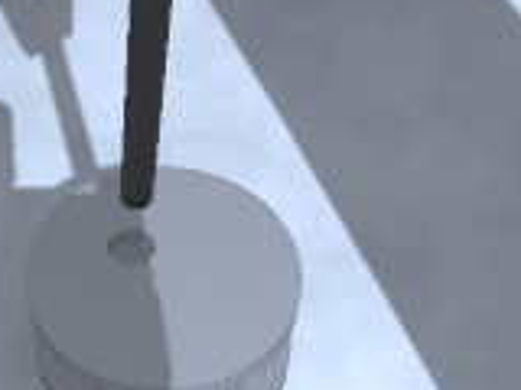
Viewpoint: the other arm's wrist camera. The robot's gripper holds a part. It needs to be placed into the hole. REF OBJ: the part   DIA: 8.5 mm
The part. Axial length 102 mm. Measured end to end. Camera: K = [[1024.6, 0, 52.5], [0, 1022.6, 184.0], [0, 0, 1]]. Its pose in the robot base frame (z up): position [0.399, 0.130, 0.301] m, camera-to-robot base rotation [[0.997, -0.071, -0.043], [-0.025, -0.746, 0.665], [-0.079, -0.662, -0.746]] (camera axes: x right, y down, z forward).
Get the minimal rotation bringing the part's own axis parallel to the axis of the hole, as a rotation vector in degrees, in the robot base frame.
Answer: [-5, -3, 0]
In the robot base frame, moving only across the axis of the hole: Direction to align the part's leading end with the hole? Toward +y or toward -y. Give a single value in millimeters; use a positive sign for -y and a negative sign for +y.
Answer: -5.2
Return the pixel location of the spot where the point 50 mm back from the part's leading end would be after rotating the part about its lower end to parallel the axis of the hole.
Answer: (132, 44)
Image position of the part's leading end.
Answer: (136, 196)
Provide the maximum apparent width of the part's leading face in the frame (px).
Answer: 34 px
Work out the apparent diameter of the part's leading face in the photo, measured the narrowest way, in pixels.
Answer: 27 px
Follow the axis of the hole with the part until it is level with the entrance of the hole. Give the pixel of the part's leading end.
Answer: (138, 261)
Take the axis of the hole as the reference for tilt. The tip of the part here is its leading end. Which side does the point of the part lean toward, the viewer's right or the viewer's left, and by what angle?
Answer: The viewer's left, 3°
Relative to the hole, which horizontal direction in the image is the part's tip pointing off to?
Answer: Left
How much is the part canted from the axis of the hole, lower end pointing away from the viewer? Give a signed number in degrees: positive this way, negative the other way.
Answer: 5
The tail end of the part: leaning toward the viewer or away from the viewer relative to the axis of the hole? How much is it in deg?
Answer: Toward, 5 deg
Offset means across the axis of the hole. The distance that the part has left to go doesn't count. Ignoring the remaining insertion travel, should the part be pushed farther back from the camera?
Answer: Yes.
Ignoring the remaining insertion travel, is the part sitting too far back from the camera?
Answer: No.
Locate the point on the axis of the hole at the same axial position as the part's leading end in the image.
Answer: (129, 181)
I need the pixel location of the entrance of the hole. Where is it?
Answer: (131, 247)
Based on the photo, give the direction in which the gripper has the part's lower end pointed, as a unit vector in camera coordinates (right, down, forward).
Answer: [0.02, 0.59, 0.80]
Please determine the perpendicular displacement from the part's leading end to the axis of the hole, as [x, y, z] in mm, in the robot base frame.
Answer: [-1.5, 5.2, 0.0]
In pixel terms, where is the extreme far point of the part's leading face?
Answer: (136, 182)
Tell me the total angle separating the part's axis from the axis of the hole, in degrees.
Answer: 6 deg
